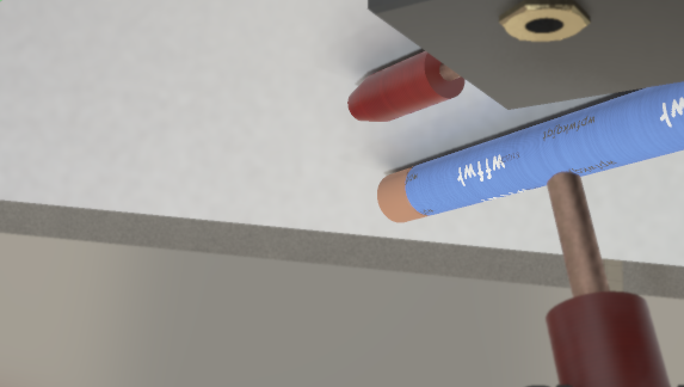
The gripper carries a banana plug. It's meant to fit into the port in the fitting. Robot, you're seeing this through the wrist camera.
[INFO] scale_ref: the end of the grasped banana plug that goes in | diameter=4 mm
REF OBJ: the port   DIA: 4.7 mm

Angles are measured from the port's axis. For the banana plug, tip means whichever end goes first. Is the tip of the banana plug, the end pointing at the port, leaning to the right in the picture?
No
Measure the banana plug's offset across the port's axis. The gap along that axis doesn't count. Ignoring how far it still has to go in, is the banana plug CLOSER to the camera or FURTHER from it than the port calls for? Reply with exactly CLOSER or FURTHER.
FURTHER
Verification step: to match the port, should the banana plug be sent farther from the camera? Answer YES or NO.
NO
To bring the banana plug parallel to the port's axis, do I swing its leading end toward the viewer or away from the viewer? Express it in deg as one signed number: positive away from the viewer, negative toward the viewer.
-15
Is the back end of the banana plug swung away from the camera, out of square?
No
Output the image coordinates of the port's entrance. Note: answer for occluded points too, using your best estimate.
(544, 25)
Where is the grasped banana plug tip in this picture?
(562, 177)
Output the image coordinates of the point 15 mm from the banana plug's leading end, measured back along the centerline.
(590, 288)
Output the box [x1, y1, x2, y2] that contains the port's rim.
[524, 17, 564, 33]
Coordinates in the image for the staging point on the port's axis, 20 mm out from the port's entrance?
(544, 176)
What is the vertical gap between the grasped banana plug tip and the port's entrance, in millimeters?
19.6
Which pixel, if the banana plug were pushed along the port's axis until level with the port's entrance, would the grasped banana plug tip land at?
(561, 29)
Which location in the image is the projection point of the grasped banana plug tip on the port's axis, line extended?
(544, 174)
